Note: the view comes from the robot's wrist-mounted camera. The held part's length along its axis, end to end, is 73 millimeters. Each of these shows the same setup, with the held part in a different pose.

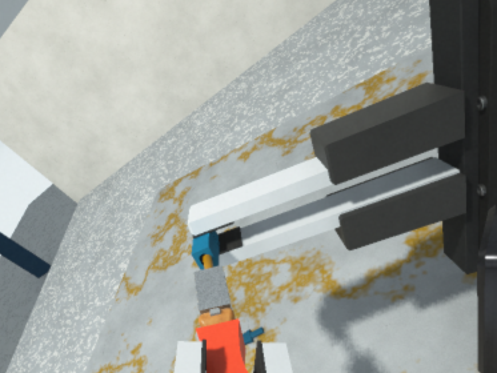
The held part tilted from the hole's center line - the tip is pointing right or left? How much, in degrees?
6° left
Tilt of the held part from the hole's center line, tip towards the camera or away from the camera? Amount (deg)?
2° towards
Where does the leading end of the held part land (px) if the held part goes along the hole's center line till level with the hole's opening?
(207, 258)

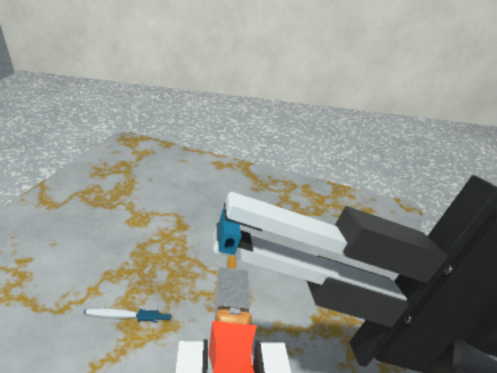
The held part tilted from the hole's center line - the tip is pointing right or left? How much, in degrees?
2° right
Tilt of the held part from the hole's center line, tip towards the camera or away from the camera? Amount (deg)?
2° towards
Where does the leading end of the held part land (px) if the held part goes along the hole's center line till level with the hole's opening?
(230, 241)

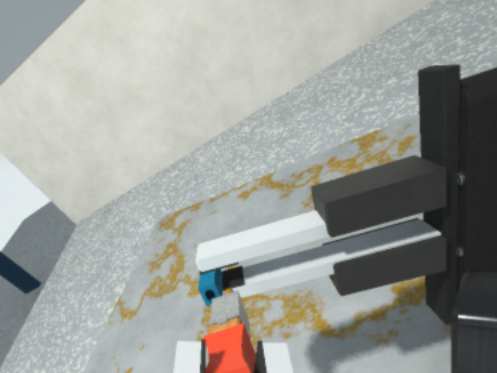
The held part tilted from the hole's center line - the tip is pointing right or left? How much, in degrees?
1° right
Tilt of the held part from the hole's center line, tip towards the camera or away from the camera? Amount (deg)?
9° away
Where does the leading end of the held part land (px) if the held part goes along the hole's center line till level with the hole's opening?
(230, 287)

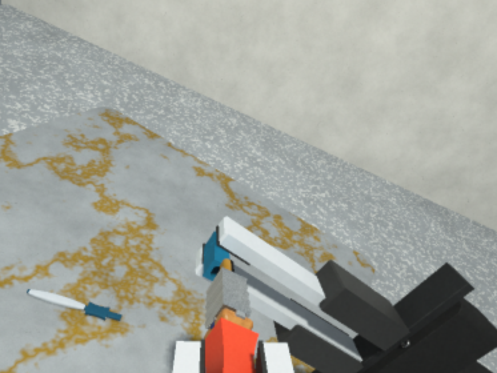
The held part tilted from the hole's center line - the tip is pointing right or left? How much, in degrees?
0°
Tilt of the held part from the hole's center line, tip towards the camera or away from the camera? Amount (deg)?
0°
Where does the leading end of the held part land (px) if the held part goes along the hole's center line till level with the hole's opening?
(225, 260)
